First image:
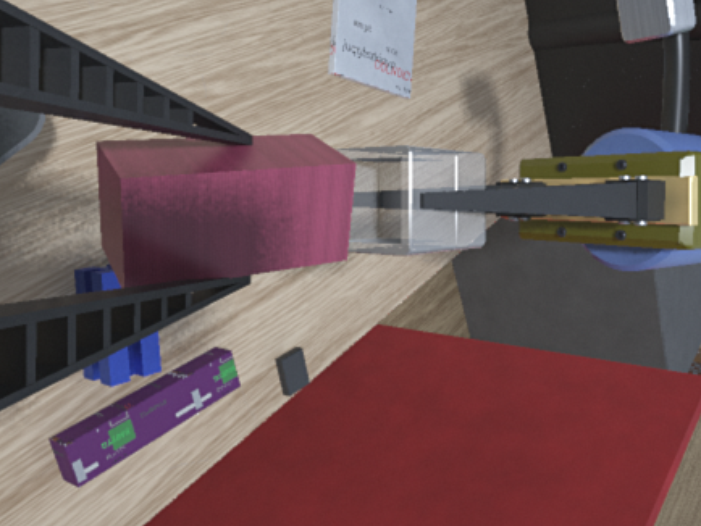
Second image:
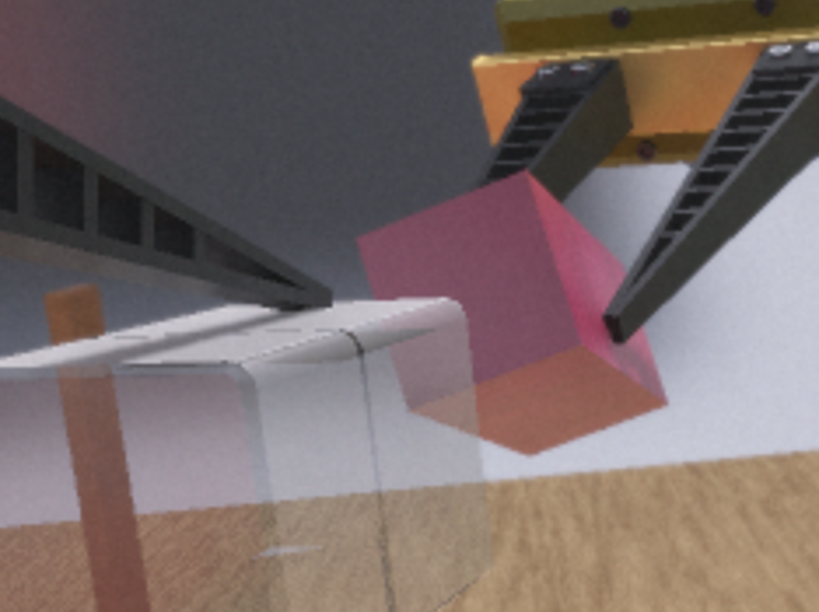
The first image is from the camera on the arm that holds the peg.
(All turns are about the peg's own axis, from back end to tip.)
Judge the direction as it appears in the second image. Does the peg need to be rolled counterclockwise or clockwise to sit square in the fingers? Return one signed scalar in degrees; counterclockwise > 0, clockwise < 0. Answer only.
-21
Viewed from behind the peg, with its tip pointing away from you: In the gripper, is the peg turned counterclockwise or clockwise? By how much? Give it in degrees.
Clockwise, 21 deg
